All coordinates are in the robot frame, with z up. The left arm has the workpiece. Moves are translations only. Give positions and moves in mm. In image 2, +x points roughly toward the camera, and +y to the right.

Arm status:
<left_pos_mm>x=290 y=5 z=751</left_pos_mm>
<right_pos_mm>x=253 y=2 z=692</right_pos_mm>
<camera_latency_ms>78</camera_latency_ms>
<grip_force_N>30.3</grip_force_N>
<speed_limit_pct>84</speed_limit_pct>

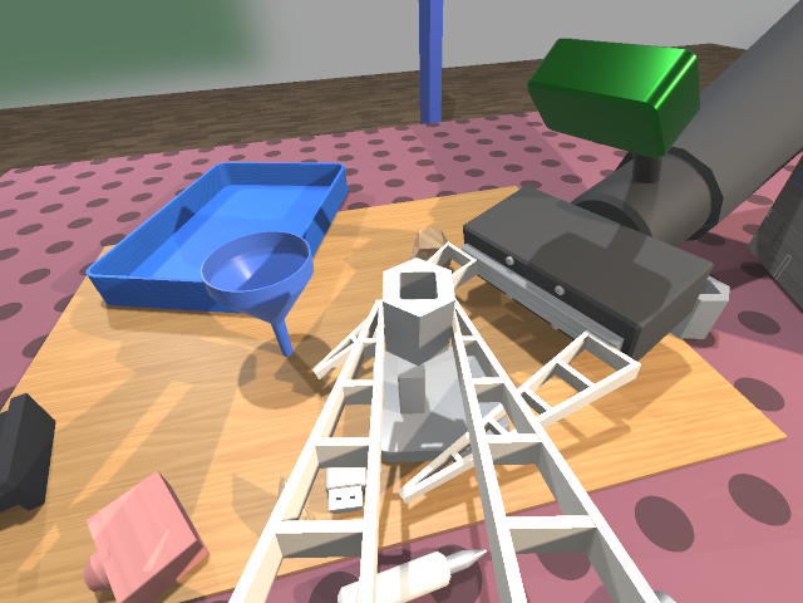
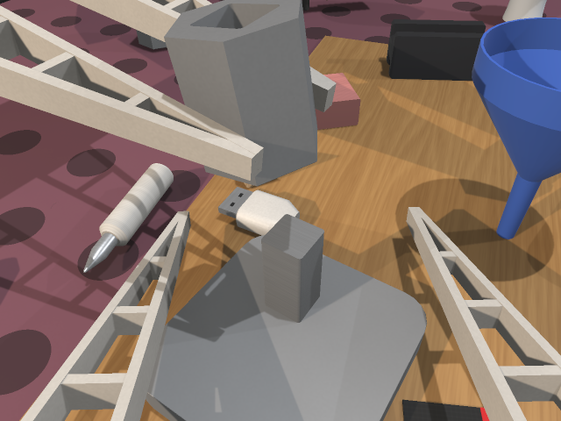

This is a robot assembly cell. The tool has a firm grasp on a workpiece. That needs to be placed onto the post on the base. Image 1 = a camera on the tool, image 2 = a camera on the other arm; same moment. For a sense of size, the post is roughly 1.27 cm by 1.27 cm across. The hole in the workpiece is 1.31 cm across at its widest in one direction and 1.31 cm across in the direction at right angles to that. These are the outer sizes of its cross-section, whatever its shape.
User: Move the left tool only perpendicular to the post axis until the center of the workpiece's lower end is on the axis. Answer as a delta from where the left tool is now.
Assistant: x=0 y=7 z=0
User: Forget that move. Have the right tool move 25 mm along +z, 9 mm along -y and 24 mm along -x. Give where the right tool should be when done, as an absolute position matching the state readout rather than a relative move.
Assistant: x=229 y=-7 z=717
